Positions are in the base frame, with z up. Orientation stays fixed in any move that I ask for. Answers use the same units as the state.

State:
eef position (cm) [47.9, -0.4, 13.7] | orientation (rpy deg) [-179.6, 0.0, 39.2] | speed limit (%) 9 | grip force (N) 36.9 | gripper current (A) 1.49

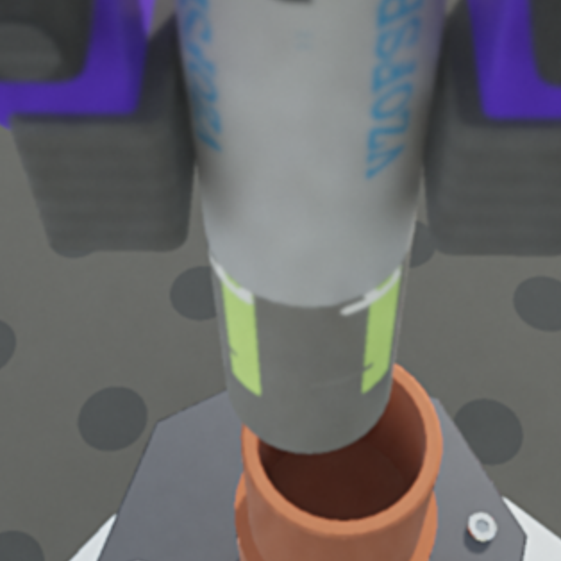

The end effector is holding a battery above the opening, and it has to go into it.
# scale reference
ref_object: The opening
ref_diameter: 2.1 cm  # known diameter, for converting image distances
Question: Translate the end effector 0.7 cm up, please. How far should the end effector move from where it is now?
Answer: [0.0, 0.0, 0.7]
